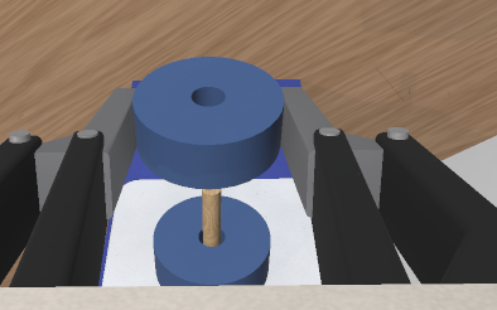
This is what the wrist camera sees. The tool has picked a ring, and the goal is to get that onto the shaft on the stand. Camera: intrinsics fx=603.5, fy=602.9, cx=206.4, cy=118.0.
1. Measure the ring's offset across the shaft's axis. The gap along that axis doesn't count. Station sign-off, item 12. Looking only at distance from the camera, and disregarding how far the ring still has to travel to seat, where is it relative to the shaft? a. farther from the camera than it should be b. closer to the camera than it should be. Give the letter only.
b

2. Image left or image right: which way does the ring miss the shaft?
Image left

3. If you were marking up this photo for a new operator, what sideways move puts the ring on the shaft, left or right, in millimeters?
Right, 0.8 mm
